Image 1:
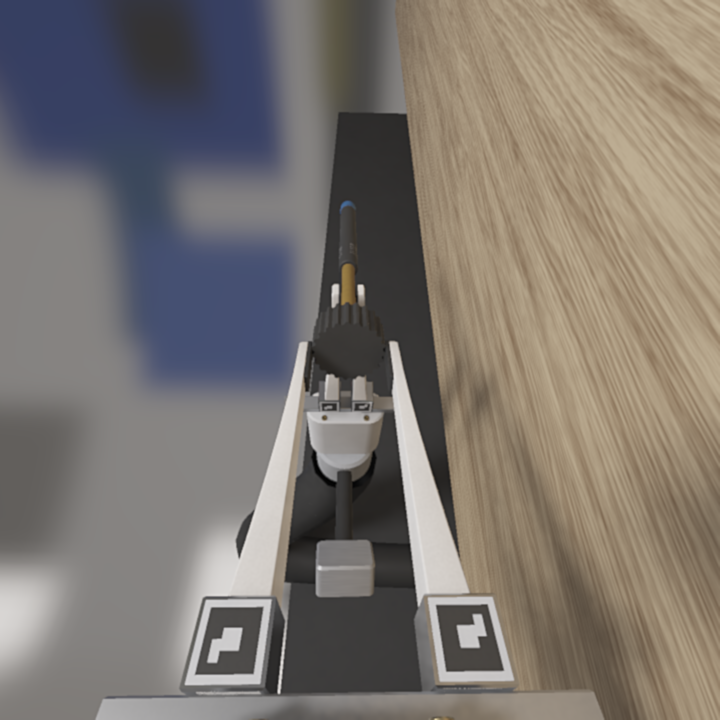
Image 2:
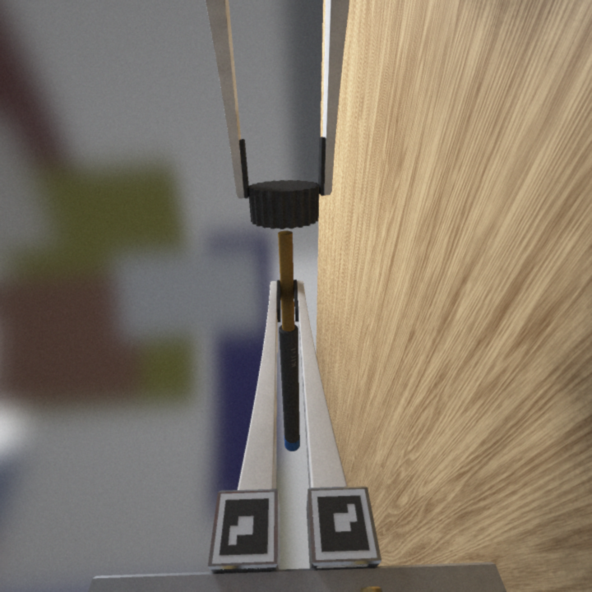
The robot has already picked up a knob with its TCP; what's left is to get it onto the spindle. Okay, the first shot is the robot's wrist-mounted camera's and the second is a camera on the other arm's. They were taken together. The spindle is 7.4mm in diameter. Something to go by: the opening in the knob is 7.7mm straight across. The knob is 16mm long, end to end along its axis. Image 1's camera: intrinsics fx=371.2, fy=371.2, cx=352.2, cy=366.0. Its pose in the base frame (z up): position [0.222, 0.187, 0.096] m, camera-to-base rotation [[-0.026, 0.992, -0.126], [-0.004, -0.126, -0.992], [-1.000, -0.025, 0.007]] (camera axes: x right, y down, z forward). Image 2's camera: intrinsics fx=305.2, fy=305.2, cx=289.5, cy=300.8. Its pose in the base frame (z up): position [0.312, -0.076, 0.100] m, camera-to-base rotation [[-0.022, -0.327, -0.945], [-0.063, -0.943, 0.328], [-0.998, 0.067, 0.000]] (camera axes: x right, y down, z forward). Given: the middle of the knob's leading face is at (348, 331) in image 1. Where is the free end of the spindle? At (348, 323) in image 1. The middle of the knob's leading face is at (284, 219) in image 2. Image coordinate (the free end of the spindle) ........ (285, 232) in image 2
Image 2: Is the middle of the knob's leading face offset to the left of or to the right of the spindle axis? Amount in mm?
0 mm
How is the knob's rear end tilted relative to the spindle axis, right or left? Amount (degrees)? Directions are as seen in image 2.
0.0 degrees
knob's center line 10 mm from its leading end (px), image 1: (348, 344)
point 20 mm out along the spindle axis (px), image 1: (348, 349)
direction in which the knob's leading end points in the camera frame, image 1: [-0.01, -0.66, 0.75]
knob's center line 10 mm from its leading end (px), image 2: (284, 198)
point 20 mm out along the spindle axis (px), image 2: (283, 191)
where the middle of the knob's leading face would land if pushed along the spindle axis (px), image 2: (285, 232)
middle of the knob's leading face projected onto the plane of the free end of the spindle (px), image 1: (348, 323)
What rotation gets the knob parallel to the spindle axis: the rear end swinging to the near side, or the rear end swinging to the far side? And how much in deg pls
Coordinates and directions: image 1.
0.0 degrees
